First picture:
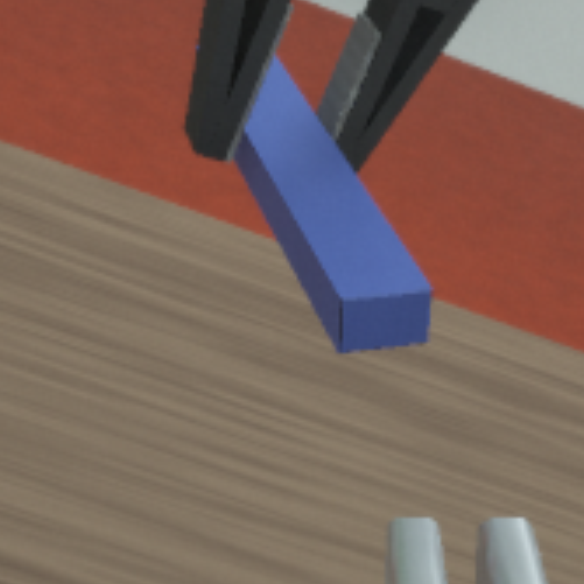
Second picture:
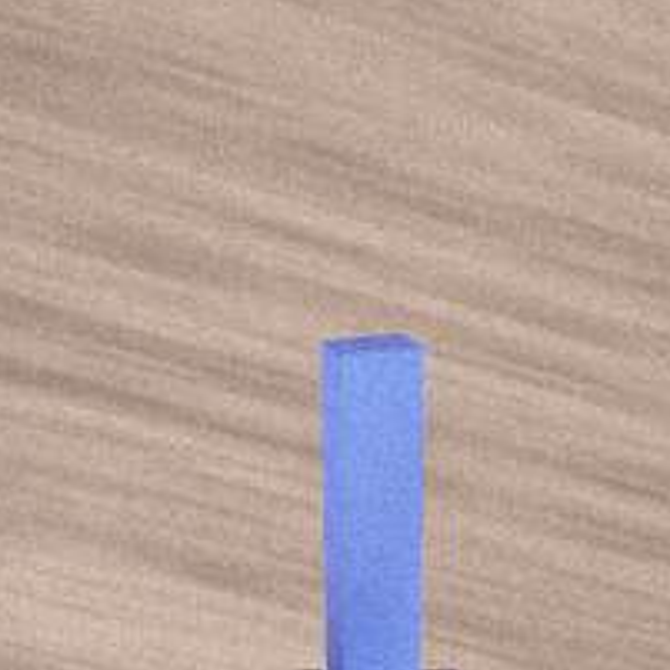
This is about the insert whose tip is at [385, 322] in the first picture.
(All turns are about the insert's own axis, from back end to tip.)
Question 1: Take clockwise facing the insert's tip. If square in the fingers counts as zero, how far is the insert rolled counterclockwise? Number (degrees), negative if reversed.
+20.8

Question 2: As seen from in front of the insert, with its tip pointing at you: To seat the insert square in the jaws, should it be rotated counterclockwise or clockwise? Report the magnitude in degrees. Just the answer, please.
Clockwise, 20.8°

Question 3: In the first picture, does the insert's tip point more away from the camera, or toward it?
Toward
